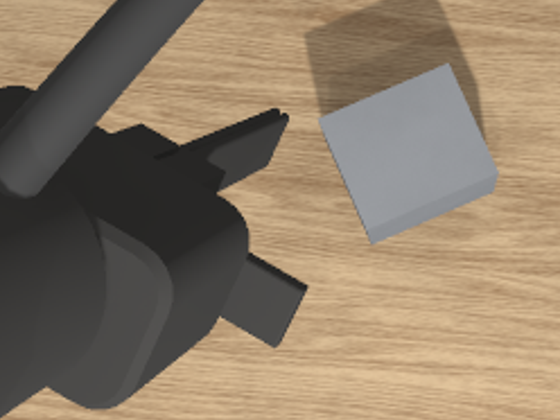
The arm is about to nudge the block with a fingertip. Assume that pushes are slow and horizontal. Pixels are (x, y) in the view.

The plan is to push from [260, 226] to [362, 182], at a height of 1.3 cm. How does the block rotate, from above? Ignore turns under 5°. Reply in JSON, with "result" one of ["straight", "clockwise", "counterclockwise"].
{"result": "straight"}
